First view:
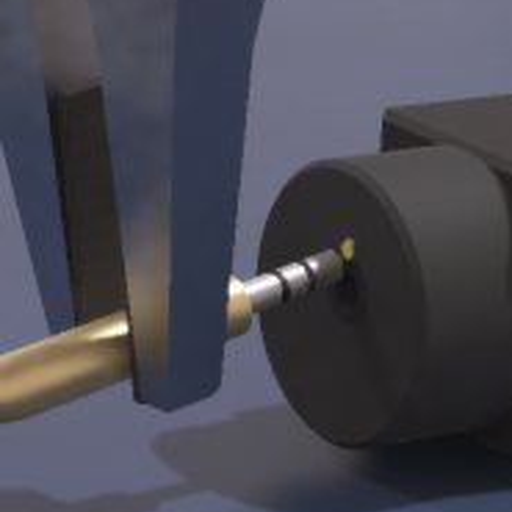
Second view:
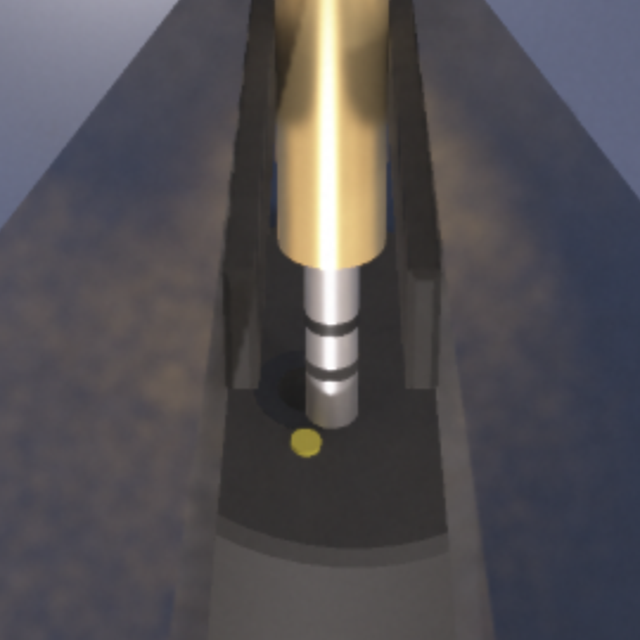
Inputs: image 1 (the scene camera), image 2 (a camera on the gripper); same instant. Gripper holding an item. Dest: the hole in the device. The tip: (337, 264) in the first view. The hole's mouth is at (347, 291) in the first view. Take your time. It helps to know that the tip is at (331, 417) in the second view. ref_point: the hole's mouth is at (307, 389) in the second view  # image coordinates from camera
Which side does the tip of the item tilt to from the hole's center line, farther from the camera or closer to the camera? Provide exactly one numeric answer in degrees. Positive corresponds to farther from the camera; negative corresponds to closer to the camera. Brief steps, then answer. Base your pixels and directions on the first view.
If it were straight, the item would be seen about 57° from end-on
It's seen about 56° from end-on
Its tail end leans 57 - 56 = 1° closer to the camera, so its tip points farther from the camera
Answer: 1

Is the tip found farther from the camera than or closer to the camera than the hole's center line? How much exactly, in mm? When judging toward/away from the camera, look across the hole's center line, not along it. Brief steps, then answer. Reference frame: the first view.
The first view: tip at (337, 264), hole at (347, 291)
The second view: tip at (331, 417), hole at (307, 389)
Let g be the gap along the axis, d the offset away from the first view's camera, and s the offset downward in the first view
s ≈ -3.1 mm
In the first view it looks 0.7 mm out along the axis: 0.83 g + 0.55 d = 0.7
In the second view it looks 1.9 mm across the axis (right is positive): 0.91 d - 0.41 s = 1.9
Solving: g = 0.4 mm, d = 0.7 mm
Answer: 0.7 mm farther

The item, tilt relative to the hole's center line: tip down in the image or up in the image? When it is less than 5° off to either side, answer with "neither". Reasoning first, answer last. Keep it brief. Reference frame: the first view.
Tip at (337, 264)
30 mm back along its center line: (104, 353)
If it were straight, that would be at (88, 300)
The difference has a component of 54.5 px down in the image
At about 9.69 px/mm, that's 54.5 / 9.69 = 5.6 mm
Its tail end leans asin(5.6 / 30) = 11° that way, so its tip points up in the image
Answer: Up
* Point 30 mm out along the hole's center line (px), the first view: (99, 329)
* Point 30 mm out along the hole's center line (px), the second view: (347, 32)
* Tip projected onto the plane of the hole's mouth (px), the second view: (331, 421)
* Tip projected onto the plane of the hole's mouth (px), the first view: (340, 263)

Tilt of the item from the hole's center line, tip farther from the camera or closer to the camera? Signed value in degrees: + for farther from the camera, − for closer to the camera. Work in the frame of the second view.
-9

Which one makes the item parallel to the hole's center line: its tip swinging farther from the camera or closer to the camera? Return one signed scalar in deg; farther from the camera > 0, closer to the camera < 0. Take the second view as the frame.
9

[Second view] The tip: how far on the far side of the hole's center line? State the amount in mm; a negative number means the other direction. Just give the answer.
-2.6

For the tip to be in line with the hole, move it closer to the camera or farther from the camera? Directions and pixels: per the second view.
Farther
